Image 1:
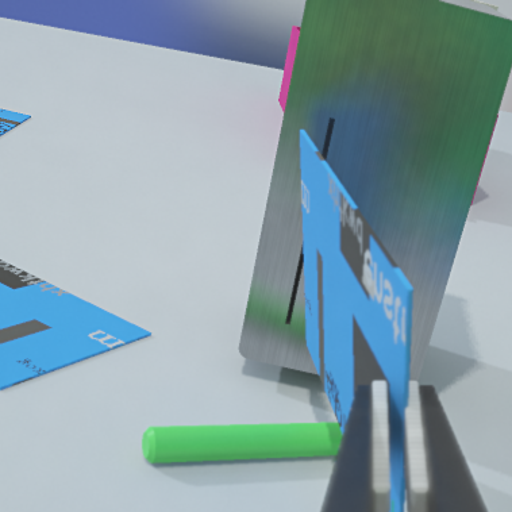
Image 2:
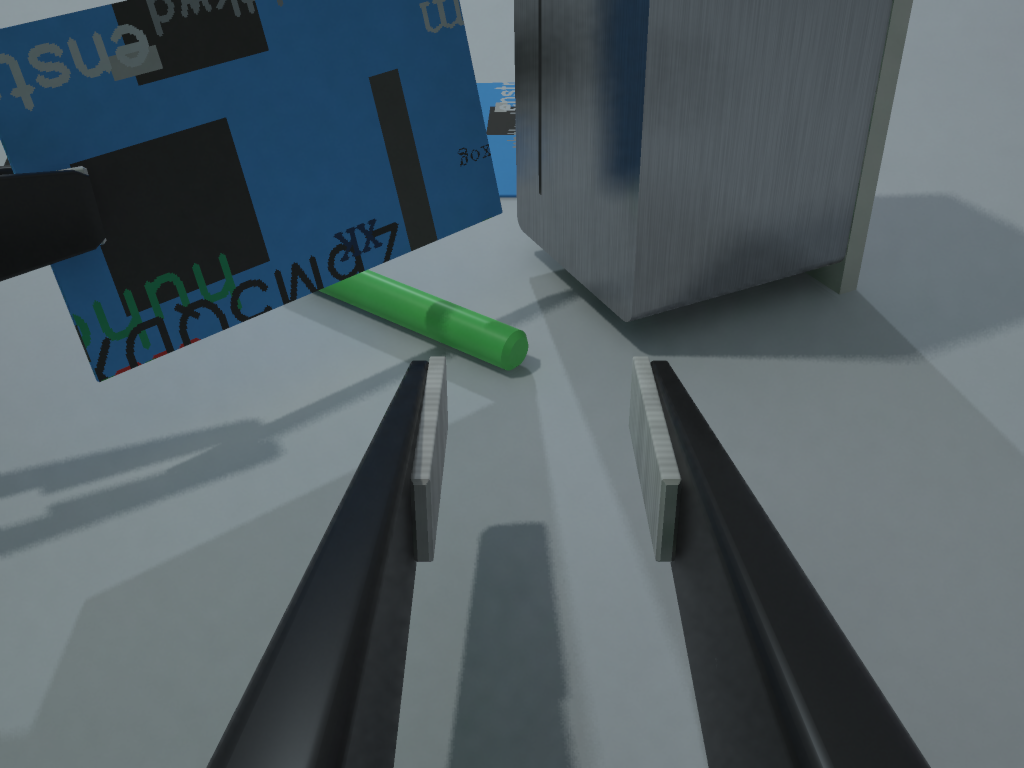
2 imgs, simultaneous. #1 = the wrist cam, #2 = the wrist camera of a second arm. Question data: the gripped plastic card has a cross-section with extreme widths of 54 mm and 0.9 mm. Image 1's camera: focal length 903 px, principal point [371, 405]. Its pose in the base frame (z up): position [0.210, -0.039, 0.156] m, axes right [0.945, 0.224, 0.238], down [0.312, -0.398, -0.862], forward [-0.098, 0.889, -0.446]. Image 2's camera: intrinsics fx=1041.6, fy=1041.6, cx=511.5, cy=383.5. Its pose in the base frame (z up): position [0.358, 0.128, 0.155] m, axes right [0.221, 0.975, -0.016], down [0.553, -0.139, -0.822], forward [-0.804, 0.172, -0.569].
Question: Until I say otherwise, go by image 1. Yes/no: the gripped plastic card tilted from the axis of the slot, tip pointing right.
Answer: no

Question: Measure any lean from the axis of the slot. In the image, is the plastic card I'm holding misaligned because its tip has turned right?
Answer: No

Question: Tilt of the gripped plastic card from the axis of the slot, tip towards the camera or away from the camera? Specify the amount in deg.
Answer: 1° towards

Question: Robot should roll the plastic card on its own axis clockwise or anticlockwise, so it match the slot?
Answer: clockwise

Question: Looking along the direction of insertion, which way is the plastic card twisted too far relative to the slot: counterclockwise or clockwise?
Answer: counterclockwise
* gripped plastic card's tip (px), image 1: [305, 243]
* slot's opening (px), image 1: [308, 226]
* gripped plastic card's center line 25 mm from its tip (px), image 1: [326, 287]
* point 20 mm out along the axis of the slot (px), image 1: [303, 251]
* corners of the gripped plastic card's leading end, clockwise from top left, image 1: [299, 135], [303, 135], [309, 338], [306, 339]
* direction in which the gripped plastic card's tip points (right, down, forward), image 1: [-0.25, -0.52, 0.82]
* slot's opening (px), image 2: [540, 67]
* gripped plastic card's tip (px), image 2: [474, 78]
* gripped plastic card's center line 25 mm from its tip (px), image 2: [368, 113]
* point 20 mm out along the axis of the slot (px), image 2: [447, 83]
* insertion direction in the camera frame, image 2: [0.90, -0.26, 0.35]
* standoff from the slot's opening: 14.2 mm
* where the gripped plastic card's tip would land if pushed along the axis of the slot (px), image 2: [540, 67]
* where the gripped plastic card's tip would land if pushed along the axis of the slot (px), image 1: [308, 226]
